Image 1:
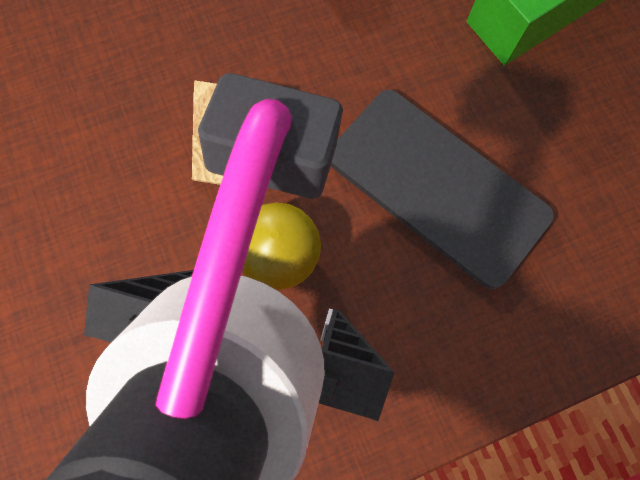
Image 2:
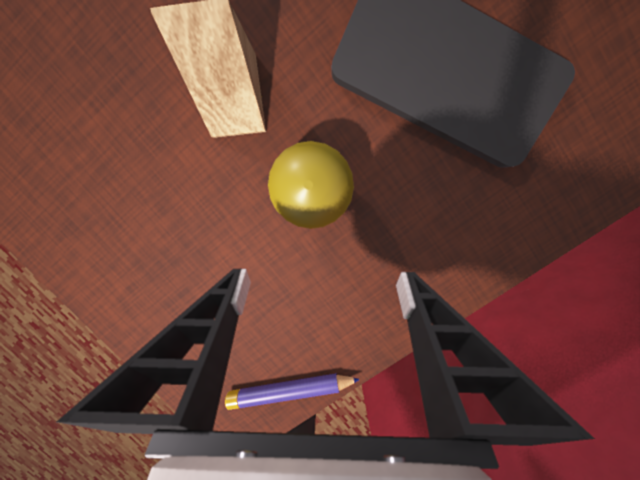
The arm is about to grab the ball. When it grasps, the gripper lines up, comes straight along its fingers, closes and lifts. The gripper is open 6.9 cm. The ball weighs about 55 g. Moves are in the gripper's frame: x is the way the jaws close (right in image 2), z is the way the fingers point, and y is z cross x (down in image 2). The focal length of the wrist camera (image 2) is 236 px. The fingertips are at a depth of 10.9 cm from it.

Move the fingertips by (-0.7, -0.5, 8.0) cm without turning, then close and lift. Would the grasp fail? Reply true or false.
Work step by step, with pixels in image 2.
Open fingertips: (265, 175) and (366, 176)
Their height above the table: 2.2 cm
Way in: clear.
The fingers overlap it by 3.7 cm from their tips.
Width at the pads: 5.5 cm
Once gripped, the pads press on it head-on.
Weight: about 55 g
Center of mass: (311, 186)
The pads can hold that.
Answer: false

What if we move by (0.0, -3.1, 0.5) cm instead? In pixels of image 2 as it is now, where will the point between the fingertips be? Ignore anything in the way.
(324, 219)

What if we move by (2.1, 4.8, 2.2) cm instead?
(354, 292)

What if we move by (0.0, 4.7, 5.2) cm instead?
(323, 256)
